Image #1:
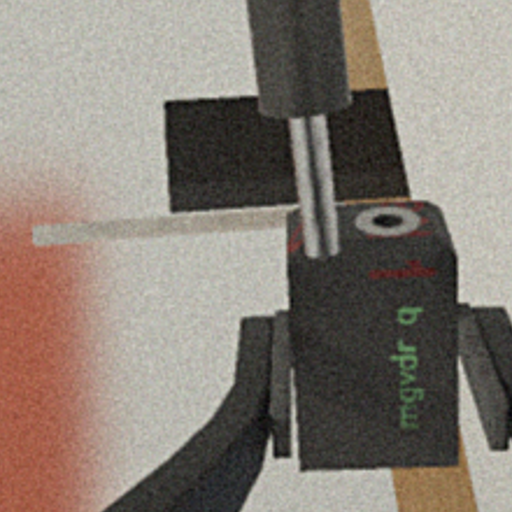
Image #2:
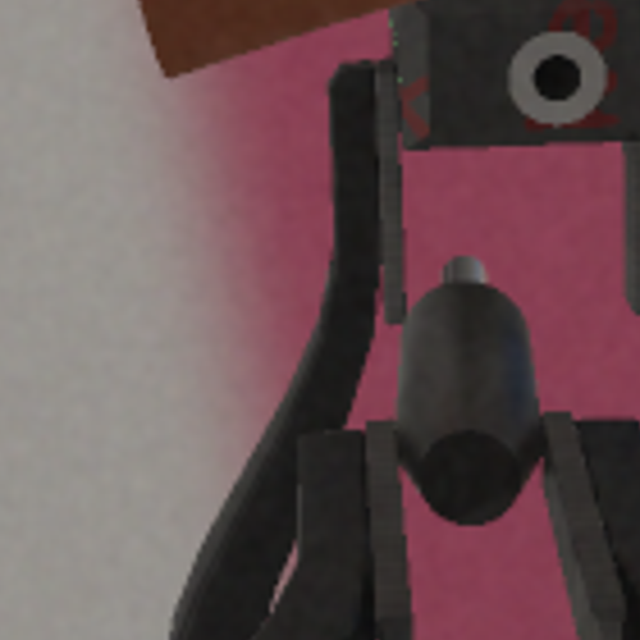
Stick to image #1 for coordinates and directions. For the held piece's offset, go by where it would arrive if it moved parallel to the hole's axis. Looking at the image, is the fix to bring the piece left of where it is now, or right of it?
The fix is to bring it right.
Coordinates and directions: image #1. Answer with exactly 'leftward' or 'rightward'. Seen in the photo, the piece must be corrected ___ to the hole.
rightward
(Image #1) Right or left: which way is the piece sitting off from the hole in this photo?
left
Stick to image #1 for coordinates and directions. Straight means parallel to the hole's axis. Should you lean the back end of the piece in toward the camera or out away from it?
toward
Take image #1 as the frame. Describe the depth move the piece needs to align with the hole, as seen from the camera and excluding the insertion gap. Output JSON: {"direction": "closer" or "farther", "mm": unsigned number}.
{"direction": "farther", "mm": 17.0}
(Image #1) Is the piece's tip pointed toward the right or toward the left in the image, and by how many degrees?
Toward the right, 3.8°
